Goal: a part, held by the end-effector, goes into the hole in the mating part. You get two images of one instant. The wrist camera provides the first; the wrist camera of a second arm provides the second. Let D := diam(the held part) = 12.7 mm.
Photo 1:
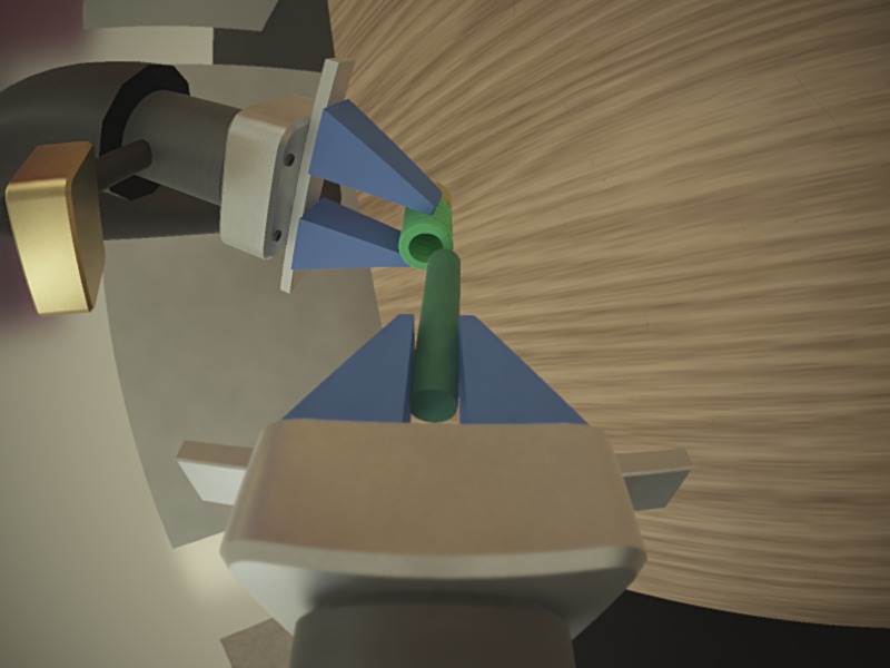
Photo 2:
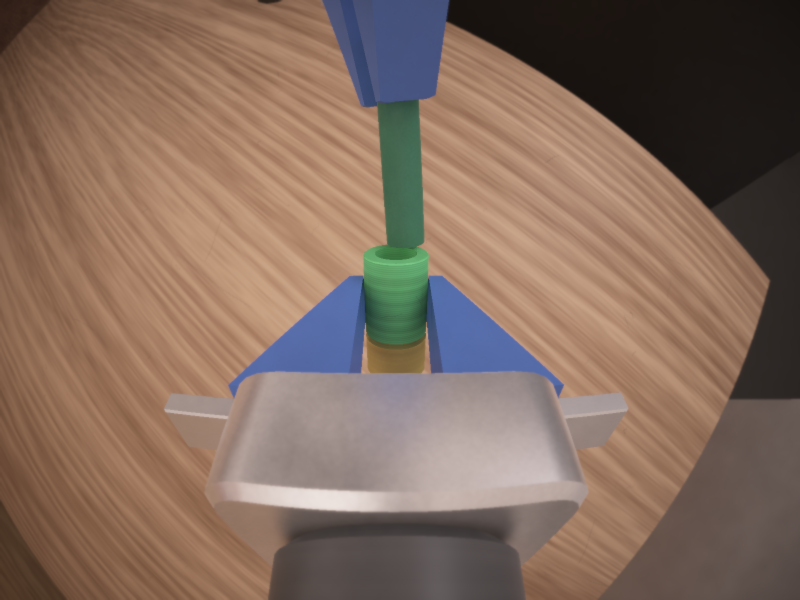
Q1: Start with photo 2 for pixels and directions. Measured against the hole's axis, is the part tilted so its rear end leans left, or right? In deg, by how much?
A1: left, 3°
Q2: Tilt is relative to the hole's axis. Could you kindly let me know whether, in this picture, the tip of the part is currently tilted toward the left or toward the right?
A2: The tip is tilted toward the right.
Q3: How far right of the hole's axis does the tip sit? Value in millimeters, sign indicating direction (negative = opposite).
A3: 3.2
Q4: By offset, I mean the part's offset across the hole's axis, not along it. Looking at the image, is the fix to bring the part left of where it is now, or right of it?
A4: The fix is to bring it left.
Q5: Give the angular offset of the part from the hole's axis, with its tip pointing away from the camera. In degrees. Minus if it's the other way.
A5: 4
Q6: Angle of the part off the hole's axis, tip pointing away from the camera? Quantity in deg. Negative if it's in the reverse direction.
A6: 4
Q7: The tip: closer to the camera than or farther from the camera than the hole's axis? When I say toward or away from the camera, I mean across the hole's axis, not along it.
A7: farther
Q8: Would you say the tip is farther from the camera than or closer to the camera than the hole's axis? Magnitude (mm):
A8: farther, 8.7 mm
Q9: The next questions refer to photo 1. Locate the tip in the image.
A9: (444, 263)
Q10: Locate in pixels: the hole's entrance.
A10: (426, 248)
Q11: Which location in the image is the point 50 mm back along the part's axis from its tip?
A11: (437, 347)
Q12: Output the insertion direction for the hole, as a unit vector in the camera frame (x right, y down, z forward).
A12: [0.00, -0.69, 0.72]
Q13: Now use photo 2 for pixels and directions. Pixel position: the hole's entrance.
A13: (395, 253)
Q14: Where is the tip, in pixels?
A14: (405, 241)
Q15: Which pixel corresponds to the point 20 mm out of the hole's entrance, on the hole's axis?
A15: (395, 190)
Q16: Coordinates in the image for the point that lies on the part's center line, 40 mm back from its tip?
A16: (399, 120)
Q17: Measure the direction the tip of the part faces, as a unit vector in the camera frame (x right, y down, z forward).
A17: [0.06, 0.87, 0.49]
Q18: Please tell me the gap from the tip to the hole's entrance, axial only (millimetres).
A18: 1.4 mm
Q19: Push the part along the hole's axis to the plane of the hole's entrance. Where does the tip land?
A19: (405, 245)
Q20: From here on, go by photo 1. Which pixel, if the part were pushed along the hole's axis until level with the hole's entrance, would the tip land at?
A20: (444, 261)
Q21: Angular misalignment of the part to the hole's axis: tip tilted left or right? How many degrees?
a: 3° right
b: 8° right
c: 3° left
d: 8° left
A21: a
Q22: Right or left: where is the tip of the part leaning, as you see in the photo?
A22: right
